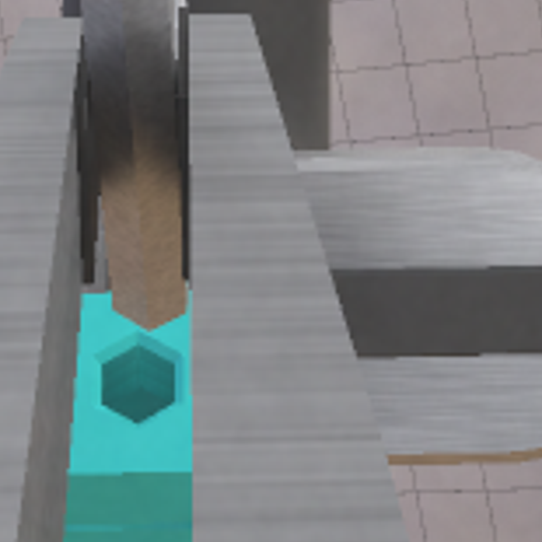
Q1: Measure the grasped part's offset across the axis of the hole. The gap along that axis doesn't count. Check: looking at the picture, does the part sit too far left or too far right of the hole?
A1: Too far right
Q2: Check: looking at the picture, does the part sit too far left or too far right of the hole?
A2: Too far right
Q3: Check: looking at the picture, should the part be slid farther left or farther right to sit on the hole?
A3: Farther left
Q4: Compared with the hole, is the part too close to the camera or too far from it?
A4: Too close
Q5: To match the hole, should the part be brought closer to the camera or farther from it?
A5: Farther
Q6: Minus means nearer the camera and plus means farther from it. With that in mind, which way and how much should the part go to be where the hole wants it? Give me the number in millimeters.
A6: +3.1 mm
